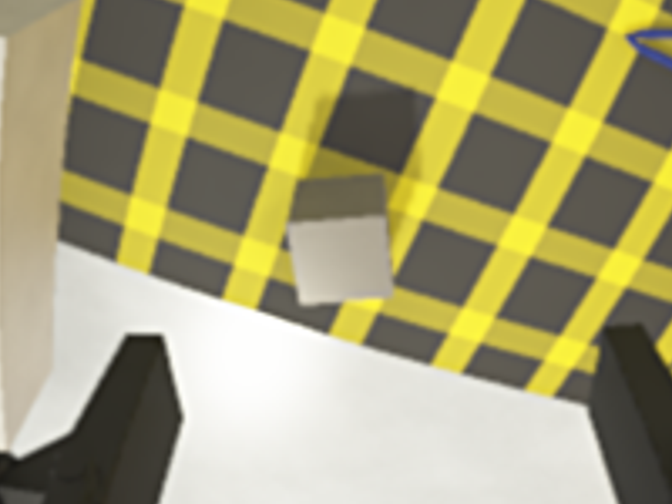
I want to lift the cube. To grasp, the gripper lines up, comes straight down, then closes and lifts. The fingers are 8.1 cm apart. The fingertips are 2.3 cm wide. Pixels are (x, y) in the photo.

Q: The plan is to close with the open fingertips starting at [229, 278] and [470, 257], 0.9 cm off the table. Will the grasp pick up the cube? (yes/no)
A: yes
